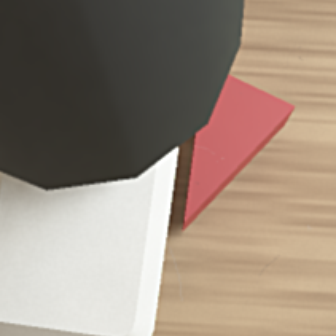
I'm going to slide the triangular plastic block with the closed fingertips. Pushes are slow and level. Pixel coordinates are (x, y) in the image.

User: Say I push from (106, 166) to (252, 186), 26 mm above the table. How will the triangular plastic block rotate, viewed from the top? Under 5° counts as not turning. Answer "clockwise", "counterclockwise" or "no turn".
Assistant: counterclockwise
